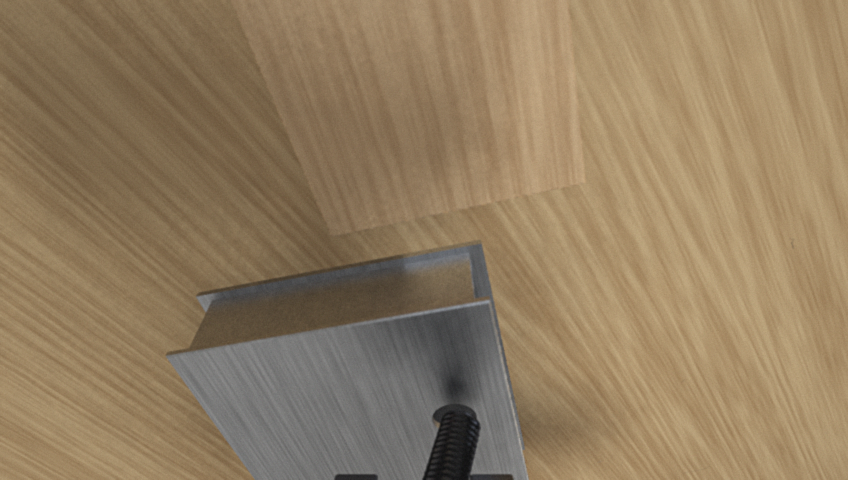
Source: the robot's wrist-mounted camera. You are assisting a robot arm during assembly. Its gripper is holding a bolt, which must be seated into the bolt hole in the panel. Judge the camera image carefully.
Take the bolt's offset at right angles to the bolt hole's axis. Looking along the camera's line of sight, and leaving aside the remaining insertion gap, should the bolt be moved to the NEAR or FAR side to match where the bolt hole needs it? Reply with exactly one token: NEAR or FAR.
FAR
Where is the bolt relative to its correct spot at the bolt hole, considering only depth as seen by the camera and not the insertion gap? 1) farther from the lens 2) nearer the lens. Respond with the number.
2
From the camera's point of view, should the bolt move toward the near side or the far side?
Toward the far side.
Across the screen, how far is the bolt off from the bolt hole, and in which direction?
1.6 mm to the right
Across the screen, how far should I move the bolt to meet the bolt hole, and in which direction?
1.6 mm to the left
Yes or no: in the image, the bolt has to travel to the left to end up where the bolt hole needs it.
Yes
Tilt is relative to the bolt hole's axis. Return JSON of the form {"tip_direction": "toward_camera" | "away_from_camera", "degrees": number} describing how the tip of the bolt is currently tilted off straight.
{"tip_direction": "away_from_camera", "degrees": 5}
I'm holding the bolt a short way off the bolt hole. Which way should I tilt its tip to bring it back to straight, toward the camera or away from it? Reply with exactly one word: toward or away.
toward
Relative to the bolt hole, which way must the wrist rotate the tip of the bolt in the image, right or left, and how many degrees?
Left, 15 degrees
